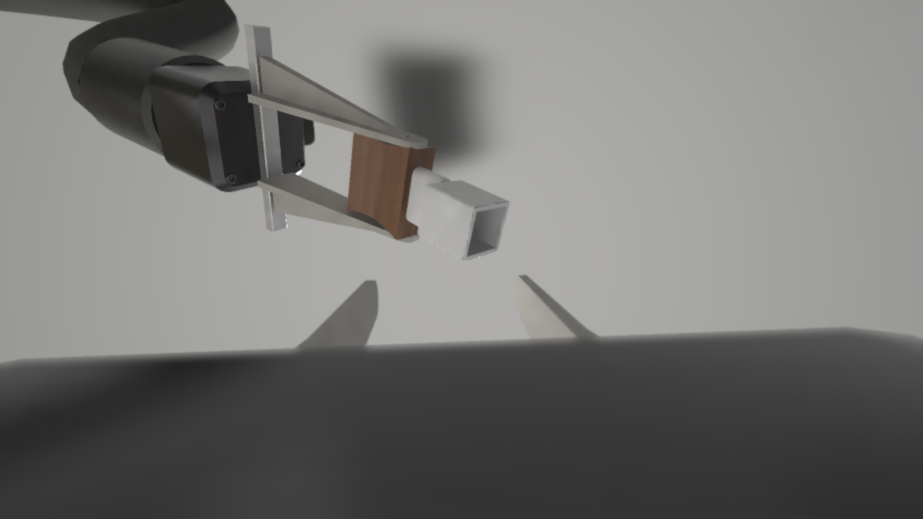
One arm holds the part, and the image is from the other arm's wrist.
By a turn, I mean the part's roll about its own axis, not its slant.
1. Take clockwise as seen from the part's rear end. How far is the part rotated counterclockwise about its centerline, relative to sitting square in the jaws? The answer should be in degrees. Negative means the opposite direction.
5
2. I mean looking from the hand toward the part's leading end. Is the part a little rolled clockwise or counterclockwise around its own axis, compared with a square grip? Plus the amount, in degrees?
5° counterclockwise
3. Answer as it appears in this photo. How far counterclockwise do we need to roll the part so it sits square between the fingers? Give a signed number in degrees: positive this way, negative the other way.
5
